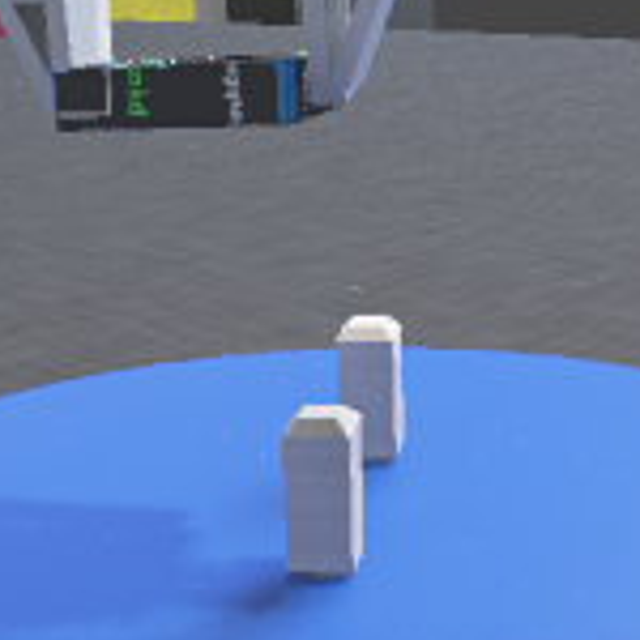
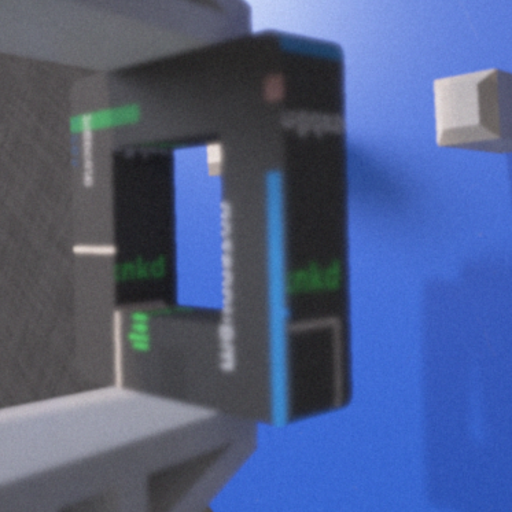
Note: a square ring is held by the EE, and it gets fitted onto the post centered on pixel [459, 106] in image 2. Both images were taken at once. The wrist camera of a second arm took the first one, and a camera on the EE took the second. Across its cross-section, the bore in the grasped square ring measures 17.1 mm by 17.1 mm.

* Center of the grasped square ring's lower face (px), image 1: [205, 118]
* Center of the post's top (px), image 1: [320, 412]
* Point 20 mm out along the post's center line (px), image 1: [314, 272]
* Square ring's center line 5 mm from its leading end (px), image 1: [203, 82]
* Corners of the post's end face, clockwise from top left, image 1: [304, 405], [343, 406], [337, 419], [297, 418]
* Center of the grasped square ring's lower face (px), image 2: [227, 226]
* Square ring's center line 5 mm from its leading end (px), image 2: [189, 227]
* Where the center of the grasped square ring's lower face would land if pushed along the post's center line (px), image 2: [426, 222]
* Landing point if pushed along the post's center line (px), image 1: [221, 397]
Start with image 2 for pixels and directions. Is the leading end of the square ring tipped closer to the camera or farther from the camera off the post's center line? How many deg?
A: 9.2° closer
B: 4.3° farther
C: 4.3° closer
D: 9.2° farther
C
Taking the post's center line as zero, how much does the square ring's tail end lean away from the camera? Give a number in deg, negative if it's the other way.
4.3
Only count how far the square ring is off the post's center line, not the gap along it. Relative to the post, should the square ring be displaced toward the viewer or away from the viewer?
Toward the viewer
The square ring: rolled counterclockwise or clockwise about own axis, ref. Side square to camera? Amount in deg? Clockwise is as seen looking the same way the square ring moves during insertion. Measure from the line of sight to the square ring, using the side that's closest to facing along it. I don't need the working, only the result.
Clockwise, 0.8°
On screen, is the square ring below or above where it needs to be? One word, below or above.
below
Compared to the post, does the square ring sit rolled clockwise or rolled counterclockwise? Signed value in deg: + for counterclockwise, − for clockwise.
-2.3
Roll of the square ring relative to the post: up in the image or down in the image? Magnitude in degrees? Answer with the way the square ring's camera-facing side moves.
Down, 2.3°
